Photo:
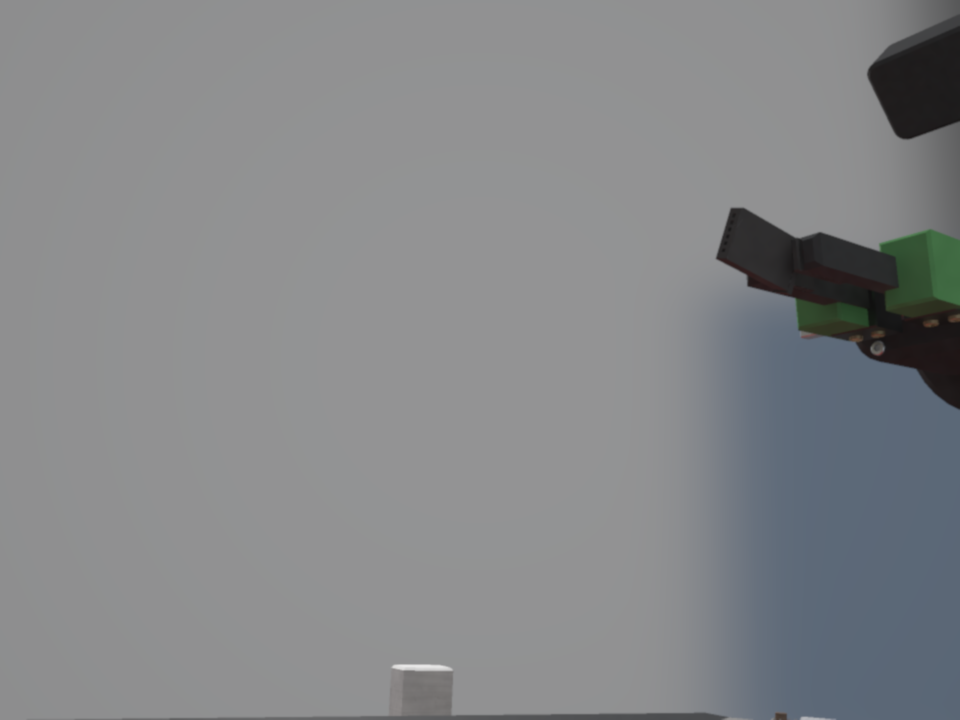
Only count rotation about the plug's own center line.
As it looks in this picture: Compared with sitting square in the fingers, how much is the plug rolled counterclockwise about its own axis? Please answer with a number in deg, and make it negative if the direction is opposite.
-18
